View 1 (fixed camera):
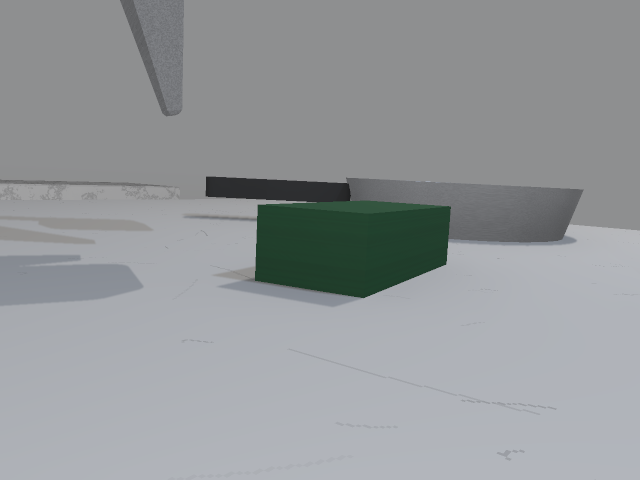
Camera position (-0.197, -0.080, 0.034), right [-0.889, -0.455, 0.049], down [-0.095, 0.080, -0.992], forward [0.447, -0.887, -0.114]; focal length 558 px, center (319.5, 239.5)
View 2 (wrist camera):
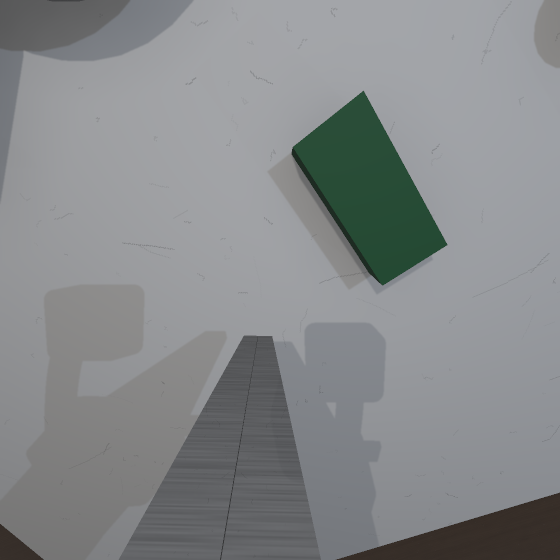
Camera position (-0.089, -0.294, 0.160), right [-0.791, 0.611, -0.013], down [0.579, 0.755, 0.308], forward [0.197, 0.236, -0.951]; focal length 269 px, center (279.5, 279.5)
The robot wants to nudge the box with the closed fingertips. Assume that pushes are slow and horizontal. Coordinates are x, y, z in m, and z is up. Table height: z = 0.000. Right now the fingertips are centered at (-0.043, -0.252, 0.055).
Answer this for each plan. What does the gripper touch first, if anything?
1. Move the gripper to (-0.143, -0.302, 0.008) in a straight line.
The box
